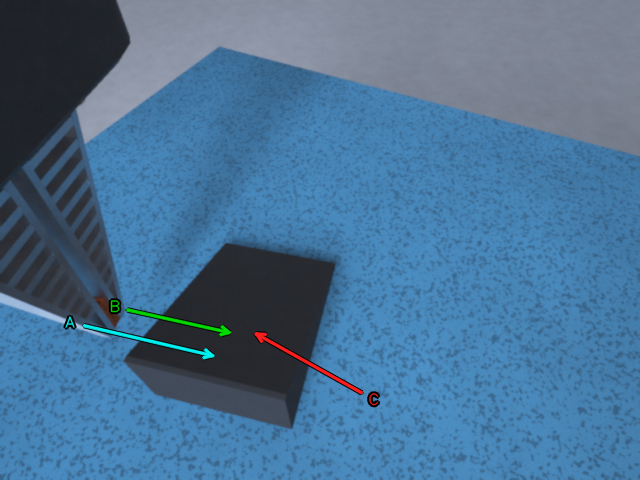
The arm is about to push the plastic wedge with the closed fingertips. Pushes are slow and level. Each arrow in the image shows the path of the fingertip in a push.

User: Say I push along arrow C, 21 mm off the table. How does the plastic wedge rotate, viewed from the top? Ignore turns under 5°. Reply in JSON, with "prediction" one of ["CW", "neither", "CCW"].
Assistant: {"prediction": "neither"}
